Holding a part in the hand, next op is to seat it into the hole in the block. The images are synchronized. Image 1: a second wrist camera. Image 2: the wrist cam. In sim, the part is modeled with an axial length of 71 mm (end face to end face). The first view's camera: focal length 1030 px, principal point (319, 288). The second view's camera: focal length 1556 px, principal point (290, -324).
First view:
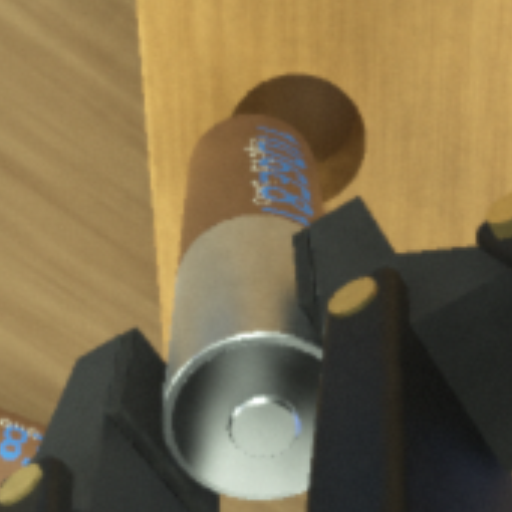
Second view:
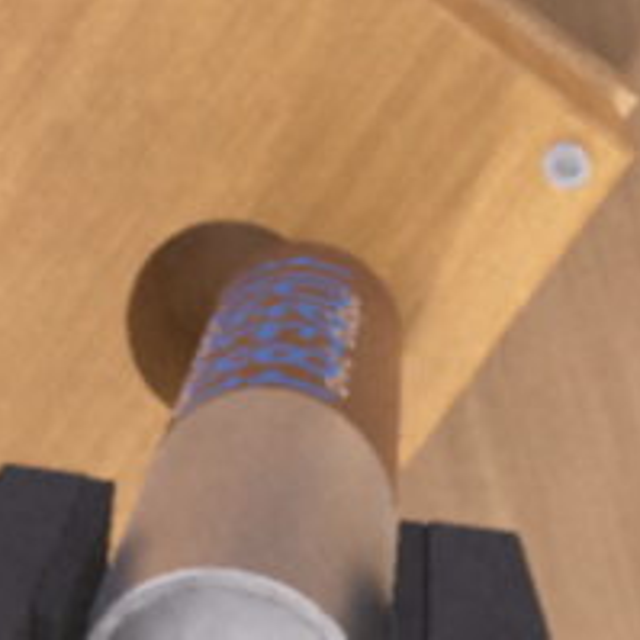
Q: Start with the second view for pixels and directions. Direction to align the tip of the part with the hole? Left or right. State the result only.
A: Left
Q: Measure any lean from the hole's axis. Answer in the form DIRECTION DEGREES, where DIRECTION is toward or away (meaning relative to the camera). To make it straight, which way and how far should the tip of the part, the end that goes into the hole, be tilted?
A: toward 2.1
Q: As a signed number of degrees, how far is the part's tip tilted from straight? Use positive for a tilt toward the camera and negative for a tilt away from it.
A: -2.1°
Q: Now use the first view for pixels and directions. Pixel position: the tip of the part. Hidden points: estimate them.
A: (252, 174)
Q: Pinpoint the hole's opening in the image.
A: (296, 143)
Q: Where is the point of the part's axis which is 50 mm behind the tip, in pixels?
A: (259, 326)
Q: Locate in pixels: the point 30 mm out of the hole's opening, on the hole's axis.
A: (303, 210)
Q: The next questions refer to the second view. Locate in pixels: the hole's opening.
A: (229, 325)
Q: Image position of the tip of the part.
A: (306, 339)
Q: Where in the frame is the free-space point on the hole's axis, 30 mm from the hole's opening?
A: (185, 456)
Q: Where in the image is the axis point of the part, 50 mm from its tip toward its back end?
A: (253, 579)
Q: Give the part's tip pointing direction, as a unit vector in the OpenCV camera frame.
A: [0.09, 0.06, 0.99]
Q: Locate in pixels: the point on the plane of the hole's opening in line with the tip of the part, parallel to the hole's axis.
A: (308, 333)
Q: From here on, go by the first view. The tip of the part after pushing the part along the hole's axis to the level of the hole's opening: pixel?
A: (252, 171)
